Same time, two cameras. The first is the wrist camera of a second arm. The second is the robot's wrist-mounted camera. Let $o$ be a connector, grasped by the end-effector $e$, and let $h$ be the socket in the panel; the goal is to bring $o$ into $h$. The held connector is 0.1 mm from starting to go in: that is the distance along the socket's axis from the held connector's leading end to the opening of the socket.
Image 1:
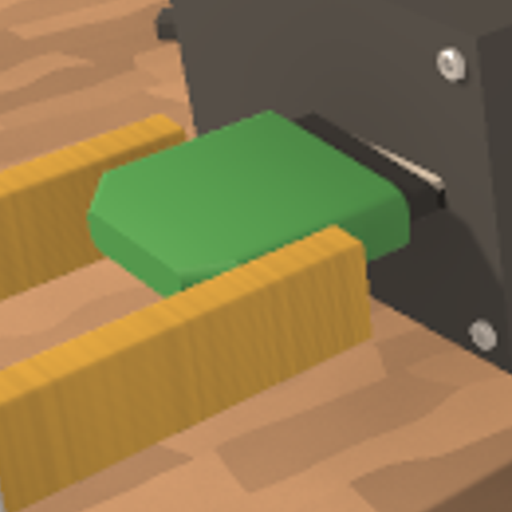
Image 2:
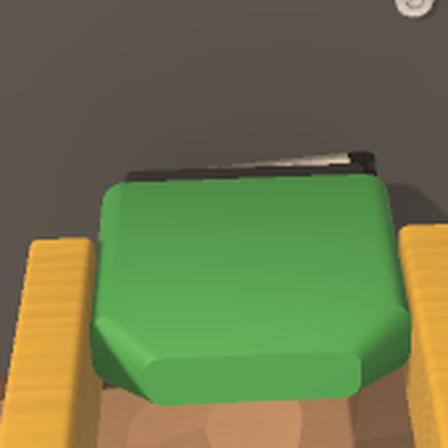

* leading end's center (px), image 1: (374, 160)
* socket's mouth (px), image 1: (380, 163)
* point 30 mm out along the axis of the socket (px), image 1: (206, 236)
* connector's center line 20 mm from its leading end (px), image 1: (260, 207)
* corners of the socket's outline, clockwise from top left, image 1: (316, 117), (443, 178), (447, 212), (321, 149)
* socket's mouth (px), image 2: (256, 181)
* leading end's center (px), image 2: (245, 182)
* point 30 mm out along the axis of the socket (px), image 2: (263, 320)
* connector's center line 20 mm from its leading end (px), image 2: (249, 271)
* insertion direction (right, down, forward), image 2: [-0.08, -0.61, 0.79]
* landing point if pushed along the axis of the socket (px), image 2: (245, 182)
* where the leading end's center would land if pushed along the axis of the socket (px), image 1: (374, 160)
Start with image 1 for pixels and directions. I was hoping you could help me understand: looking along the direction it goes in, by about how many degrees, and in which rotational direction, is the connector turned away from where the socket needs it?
5° clockwise
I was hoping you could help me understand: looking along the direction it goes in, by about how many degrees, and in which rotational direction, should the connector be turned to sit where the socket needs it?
5° counterclockwise
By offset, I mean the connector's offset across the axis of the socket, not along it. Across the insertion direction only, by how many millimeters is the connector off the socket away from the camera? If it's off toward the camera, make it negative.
+1.2 mm
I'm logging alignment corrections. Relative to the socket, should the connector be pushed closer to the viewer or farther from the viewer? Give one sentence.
It should be pushed closer to the viewer.
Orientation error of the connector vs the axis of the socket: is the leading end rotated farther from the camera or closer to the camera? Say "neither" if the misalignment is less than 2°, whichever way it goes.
neither
